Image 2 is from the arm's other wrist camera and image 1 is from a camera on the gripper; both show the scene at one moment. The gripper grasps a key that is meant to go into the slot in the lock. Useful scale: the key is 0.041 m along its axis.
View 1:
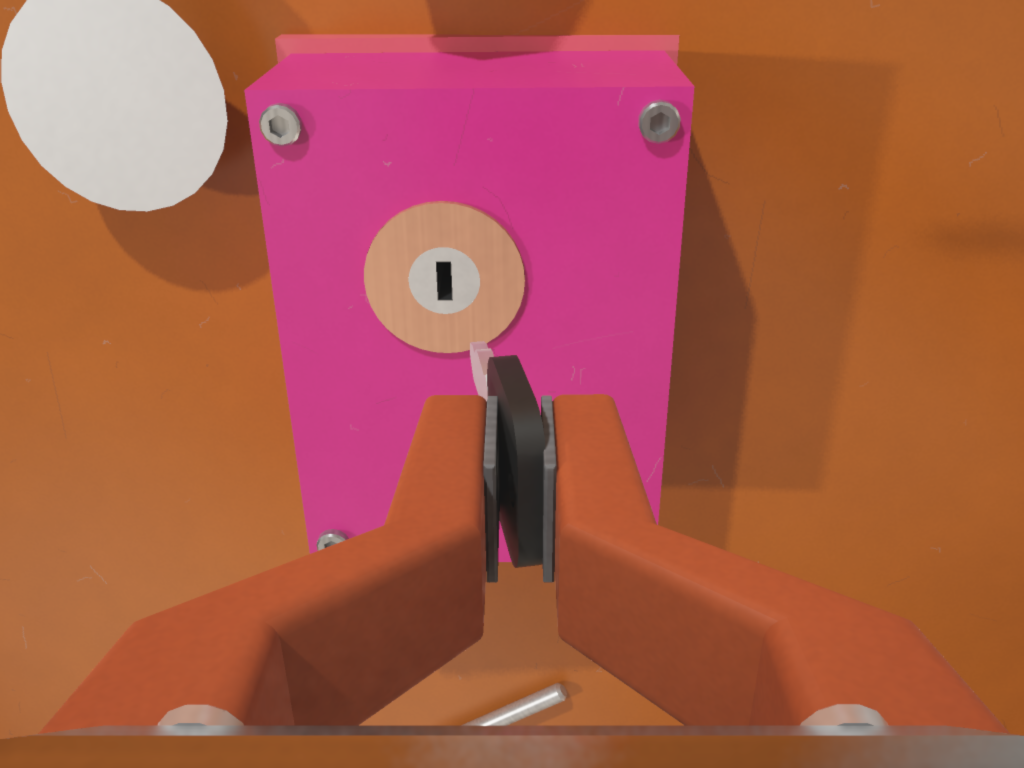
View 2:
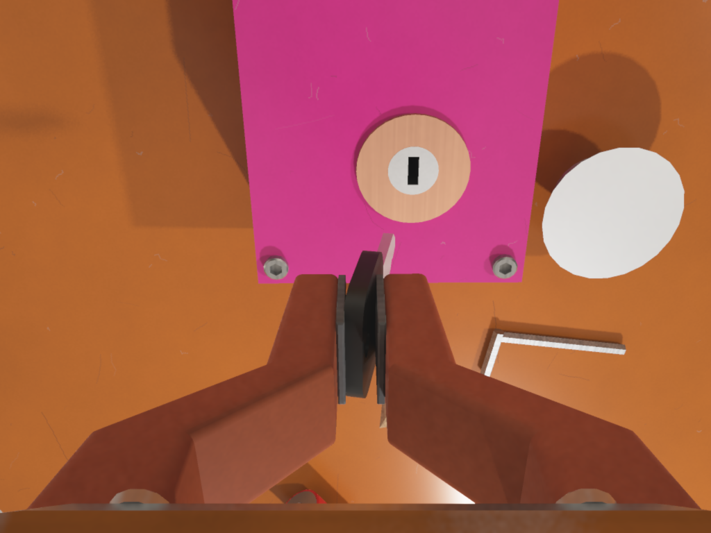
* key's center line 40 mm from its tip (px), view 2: [354, 355]
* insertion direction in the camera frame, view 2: [0.01, -0.48, 0.88]
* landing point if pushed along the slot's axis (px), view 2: [384, 183]
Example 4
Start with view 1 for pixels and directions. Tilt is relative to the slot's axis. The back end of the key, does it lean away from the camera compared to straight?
No
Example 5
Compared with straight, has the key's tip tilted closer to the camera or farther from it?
Farther from the camera.
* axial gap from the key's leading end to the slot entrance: 33.9 mm
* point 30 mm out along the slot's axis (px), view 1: [430, 356]
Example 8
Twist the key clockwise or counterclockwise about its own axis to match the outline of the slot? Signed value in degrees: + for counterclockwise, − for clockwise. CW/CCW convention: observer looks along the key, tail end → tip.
0.0
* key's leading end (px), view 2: [390, 241]
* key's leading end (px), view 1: [476, 348]
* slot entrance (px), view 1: [444, 281]
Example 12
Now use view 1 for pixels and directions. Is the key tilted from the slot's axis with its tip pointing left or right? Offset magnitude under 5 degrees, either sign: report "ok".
left
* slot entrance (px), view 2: [413, 171]
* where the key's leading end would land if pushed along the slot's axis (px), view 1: [484, 263]
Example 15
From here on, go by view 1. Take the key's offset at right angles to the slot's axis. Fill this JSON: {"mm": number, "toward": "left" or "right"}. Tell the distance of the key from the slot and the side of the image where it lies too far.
{"mm": 6.7, "toward": "right"}
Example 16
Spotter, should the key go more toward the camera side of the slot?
No
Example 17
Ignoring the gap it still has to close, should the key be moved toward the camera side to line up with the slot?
No
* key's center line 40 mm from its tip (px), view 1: [529, 503]
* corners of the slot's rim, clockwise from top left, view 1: [435, 261], [451, 261], [452, 300], [437, 300]
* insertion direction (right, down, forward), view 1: [0.01, -0.48, 0.88]
